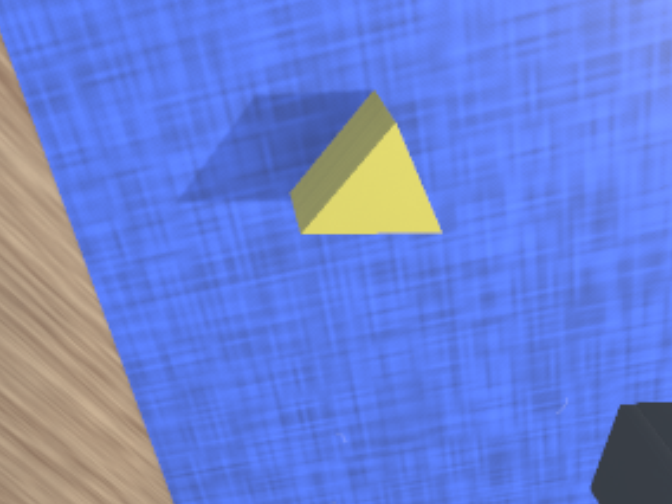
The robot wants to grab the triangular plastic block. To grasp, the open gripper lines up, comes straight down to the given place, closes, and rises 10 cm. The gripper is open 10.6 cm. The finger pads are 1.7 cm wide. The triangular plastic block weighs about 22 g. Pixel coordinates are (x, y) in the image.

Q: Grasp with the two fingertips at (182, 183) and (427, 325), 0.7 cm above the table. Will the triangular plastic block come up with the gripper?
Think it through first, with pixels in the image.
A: Way in: clear.
Between the pads: nothing. They close 0.5 cm to the side of it.
Answer: No
